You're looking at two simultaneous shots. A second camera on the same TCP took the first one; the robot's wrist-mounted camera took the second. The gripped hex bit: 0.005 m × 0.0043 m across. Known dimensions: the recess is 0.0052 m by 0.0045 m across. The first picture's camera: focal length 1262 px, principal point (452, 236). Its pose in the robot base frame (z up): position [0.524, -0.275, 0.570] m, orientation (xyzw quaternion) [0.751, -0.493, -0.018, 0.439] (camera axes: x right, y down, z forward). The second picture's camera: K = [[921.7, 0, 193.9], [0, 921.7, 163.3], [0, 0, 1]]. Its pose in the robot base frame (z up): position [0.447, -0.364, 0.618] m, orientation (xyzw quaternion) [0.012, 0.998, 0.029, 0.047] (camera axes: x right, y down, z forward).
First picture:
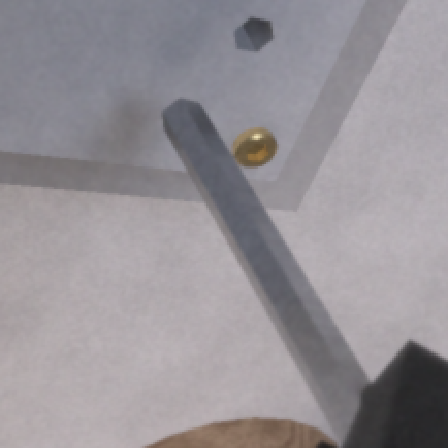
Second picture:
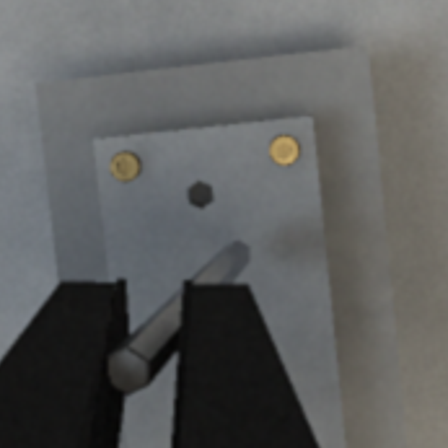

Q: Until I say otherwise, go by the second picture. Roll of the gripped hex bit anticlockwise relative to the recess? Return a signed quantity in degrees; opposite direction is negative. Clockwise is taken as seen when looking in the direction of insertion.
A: -7
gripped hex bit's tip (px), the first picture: (180, 114)
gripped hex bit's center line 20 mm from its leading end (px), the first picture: (242, 220)
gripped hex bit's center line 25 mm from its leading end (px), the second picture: (210, 282)
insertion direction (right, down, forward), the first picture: [-0.41, -0.68, 0.61]
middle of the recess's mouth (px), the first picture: (253, 35)
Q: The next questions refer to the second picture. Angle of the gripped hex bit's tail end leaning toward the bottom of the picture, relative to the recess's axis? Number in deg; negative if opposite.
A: +1
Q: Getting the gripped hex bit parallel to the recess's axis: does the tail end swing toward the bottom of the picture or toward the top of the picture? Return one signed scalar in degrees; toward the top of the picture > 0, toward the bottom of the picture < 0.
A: +1
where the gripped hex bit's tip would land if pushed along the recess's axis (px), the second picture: (240, 245)
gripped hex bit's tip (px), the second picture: (237, 253)
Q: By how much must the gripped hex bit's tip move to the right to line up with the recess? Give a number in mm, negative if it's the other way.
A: -7
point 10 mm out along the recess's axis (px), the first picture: (281, 86)
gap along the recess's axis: 9 mm
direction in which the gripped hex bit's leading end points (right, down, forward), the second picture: [0.20, -0.07, 0.98]
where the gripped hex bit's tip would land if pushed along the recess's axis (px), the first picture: (158, 64)
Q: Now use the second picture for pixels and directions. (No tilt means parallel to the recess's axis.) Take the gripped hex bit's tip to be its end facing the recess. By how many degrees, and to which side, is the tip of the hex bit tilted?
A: 6° to the right
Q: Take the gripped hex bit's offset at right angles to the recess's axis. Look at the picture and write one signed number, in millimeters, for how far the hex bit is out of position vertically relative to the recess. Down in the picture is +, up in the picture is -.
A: +9 mm
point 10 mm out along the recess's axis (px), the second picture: (195, 200)
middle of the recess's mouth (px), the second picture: (200, 194)
